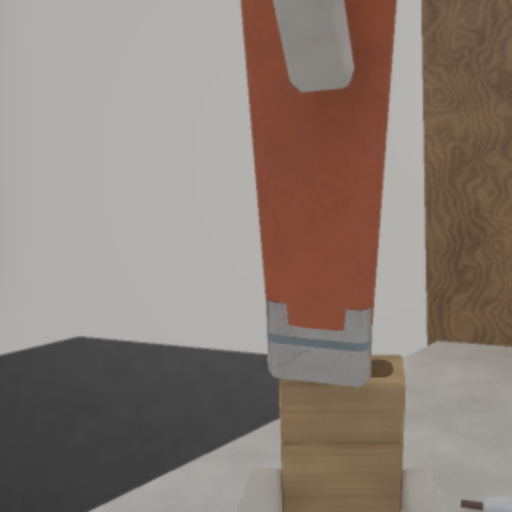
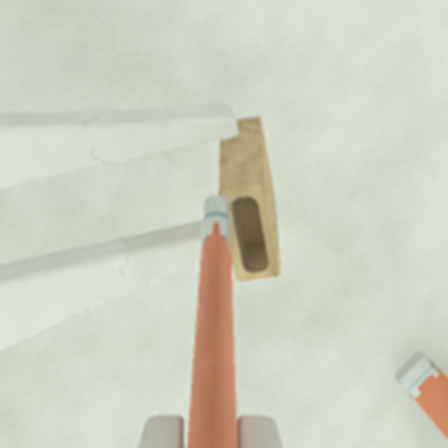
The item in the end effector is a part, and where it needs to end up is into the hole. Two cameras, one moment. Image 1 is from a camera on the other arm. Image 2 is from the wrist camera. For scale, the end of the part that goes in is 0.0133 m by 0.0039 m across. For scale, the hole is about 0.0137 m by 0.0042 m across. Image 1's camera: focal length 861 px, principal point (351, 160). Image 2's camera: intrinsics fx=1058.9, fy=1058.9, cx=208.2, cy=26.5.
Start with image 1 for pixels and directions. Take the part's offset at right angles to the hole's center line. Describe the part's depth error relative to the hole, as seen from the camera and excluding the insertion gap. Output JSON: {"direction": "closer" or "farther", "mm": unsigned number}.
{"direction": "closer", "mm": 4.6}
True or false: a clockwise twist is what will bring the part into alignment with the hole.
False
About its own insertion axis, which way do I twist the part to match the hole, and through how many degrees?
Counterclockwise, through 10.2 degrees.
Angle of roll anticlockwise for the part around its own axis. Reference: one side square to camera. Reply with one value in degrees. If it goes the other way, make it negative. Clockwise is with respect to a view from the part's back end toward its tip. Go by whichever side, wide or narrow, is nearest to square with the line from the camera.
-12.0
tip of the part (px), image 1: (319, 373)
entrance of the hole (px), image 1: (342, 368)
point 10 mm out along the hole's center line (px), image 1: (342, 303)
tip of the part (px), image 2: (216, 231)
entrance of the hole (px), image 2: (250, 235)
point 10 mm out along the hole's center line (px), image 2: (251, 273)
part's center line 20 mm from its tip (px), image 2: (215, 313)
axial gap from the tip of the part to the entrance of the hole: 0.0024 m
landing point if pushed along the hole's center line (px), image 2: (216, 223)
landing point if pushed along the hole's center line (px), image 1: (319, 389)
